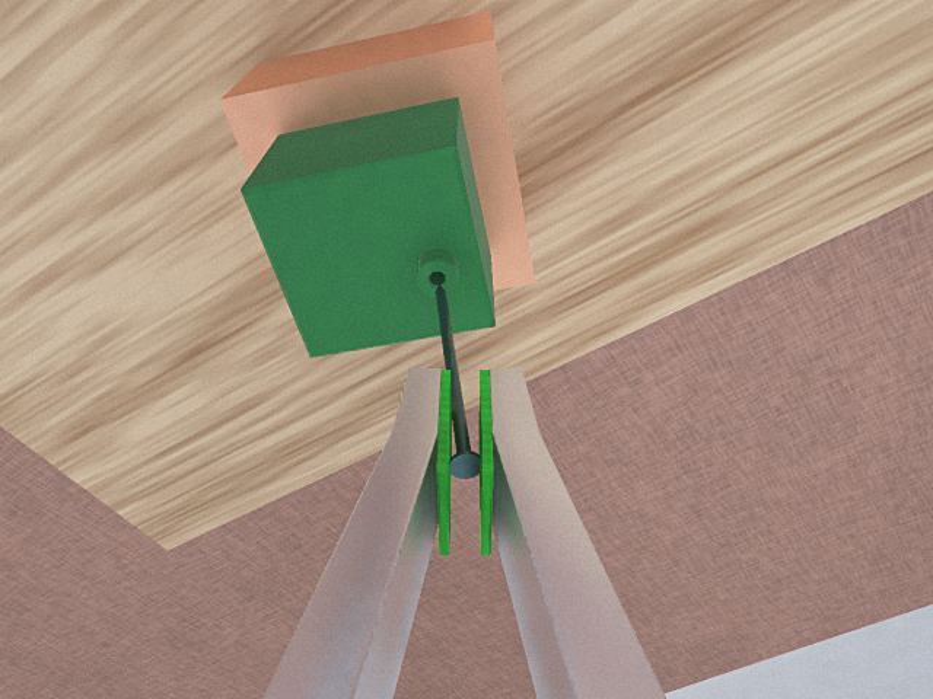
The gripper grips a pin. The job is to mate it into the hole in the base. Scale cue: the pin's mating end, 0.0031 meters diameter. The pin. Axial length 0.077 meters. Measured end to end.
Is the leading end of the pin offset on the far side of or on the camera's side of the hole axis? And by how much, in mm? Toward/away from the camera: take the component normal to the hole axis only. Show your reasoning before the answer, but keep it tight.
Leading end at [439, 285], hole at [437, 279]
Gap along the axis ≈ 1.1 mm
Pushed straight in, it lands at [439, 283]
Its miss has a component of 3.2 px away from the camera
Scale that way ≈ 2.98 px/mm
Offset = 3.2 / 2.98 = 1.1 mm
=> 1.1 mm to the far side
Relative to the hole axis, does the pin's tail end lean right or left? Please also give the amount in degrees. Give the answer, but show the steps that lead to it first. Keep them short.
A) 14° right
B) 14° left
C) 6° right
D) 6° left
Leading end at [439, 285]
50 mm back along its center line: [454, 386]
If it were straight, that would be at [432, 392]
The difference has a component of 21.2 px right
At about 4.32 px/mm, that's 21.2 / 4.32 = 4.9 mm
Its tail end leans asin(4.9 / 50) = 6° that way, so its leading end points left
=> C
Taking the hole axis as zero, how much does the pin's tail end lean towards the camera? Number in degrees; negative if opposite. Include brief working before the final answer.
If it were straight, the pin would be seen about 30° from end-on
It's seen about 28° from end-on
Its tail end leans 30 - 28 = 2° towards the camera, so its leading end points away from the camera
=> 2
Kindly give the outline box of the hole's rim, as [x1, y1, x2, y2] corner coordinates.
[429, 272, 445, 286]
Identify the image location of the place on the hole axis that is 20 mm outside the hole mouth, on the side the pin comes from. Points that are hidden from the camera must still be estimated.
[434, 316]
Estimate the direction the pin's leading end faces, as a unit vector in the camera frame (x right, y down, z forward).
[-0.10, -0.55, 0.83]
